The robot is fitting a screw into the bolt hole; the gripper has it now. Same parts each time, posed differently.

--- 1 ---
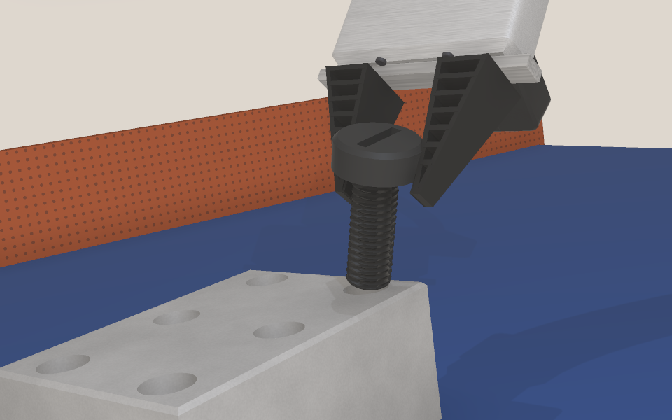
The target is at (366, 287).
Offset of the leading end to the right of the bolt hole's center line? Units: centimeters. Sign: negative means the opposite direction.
0.1
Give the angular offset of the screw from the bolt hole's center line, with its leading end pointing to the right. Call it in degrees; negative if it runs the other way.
-10
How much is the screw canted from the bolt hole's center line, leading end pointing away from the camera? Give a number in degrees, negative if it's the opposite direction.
16
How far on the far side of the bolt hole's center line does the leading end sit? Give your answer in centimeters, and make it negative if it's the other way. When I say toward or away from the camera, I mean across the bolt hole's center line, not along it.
0.2
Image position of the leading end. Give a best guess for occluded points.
(368, 279)
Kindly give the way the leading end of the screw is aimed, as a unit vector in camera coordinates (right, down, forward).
[-0.05, 0.90, 0.43]
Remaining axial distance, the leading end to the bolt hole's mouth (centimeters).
0.3 cm

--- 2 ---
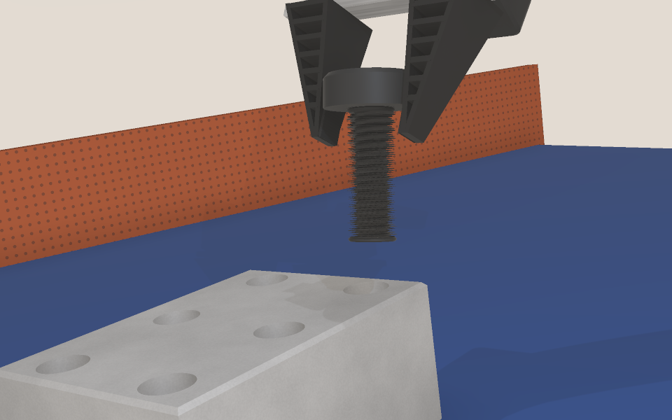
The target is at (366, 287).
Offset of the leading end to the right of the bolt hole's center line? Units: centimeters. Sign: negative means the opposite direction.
0.5
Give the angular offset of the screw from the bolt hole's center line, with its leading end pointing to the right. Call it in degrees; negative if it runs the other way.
-6
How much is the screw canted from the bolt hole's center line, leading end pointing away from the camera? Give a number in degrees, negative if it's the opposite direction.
-9
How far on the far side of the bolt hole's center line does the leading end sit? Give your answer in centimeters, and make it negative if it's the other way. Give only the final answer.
-2.9
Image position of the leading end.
(372, 241)
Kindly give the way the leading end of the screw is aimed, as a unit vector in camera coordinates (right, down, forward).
[0.01, 1.00, 0.02]
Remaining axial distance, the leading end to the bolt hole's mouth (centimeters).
2.7 cm

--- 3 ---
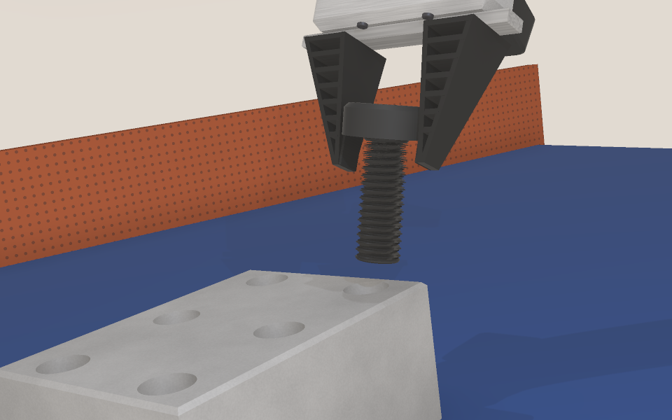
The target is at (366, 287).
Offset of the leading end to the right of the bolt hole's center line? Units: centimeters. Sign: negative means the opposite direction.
0.6
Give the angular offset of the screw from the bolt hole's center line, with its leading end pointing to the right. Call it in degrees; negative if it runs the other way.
-11
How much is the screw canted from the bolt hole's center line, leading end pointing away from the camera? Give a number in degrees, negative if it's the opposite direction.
-3
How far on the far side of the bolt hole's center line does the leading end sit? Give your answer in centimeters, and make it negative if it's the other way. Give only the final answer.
-0.1
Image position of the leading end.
(377, 259)
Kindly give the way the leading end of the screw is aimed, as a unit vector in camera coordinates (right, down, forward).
[-0.07, 0.99, 0.12]
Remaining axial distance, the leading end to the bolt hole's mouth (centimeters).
1.2 cm

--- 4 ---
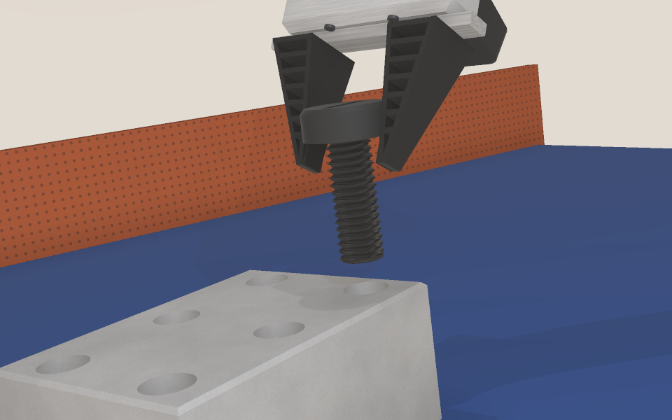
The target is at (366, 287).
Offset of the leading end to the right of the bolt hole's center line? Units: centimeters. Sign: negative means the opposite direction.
0.0
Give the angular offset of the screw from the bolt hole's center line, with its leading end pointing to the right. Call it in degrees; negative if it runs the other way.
0
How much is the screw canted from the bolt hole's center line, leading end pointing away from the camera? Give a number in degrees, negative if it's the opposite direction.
0
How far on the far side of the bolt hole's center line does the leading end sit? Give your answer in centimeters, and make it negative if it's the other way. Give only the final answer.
0.0
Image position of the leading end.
(362, 258)
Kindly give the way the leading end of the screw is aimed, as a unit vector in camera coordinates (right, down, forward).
[0.12, 0.98, 0.18]
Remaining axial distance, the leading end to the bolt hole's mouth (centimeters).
1.3 cm

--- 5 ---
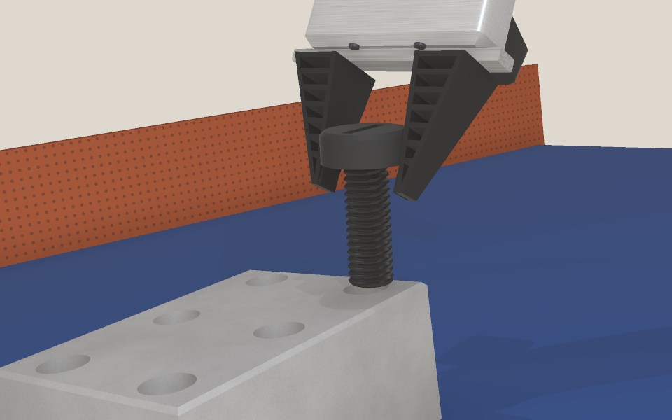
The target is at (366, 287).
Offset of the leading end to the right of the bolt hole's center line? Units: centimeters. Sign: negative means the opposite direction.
0.3
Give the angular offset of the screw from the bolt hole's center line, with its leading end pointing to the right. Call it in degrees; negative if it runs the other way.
-4
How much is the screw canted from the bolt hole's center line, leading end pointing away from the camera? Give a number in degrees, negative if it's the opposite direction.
3
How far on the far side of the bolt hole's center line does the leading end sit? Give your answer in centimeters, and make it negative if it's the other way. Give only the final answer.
-0.1
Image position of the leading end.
(371, 281)
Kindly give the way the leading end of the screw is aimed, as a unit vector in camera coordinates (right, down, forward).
[0.05, 0.97, 0.23]
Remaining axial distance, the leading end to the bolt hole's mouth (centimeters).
0.3 cm

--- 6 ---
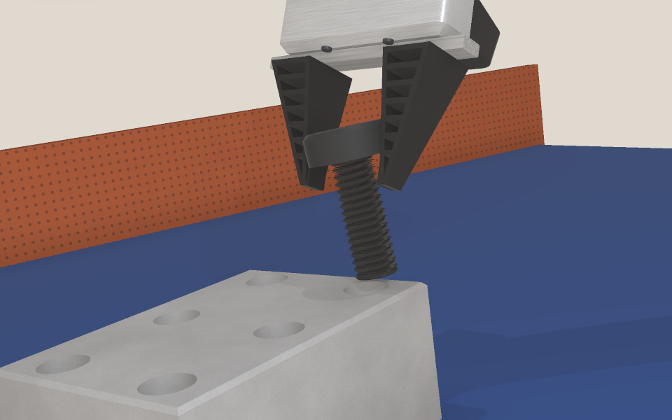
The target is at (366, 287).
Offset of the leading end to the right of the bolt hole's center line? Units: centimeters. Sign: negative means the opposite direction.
0.6
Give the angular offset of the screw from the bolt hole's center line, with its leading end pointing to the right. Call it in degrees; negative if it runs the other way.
6
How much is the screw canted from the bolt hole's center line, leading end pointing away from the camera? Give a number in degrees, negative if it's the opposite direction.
-4
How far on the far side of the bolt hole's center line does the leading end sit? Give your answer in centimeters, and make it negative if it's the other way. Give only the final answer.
0.8
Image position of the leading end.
(377, 274)
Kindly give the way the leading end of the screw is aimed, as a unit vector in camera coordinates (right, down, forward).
[0.22, 0.97, 0.10]
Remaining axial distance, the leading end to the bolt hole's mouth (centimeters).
0.3 cm

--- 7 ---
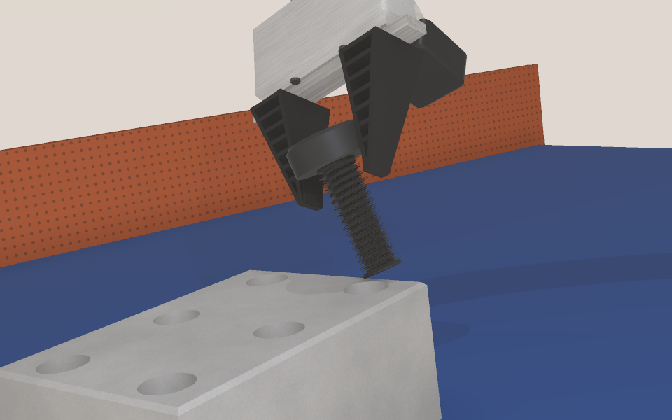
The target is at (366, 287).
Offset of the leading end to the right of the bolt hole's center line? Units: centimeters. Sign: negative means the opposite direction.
0.8
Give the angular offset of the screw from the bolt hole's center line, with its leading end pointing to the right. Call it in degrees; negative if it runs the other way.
17
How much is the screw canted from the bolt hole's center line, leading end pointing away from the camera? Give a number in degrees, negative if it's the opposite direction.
-13
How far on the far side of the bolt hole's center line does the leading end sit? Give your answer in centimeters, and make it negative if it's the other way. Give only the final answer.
1.3
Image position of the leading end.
(383, 270)
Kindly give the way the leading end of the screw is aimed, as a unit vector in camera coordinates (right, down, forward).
[0.41, 0.91, -0.05]
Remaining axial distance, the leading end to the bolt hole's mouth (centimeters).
0.4 cm

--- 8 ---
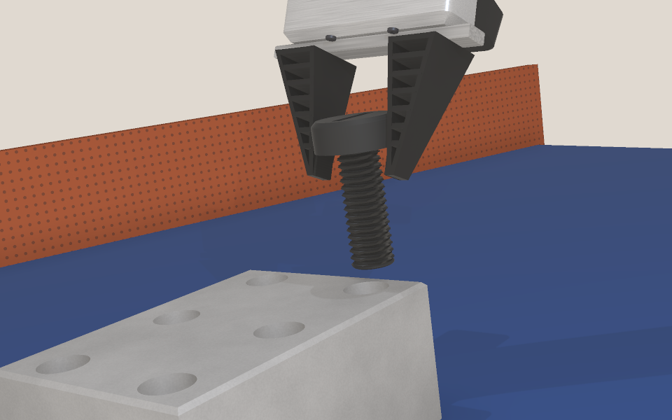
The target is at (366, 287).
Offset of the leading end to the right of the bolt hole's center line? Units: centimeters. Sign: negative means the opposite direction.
0.5
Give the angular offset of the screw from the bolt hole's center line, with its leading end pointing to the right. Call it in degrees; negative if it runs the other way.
1
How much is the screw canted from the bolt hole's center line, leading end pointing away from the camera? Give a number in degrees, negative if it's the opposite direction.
0
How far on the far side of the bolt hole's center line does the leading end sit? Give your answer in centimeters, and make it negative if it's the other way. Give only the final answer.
1.4
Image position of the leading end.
(373, 264)
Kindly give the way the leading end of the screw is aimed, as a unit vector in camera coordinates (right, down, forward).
[0.14, 0.97, 0.18]
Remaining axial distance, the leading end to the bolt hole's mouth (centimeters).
0.7 cm
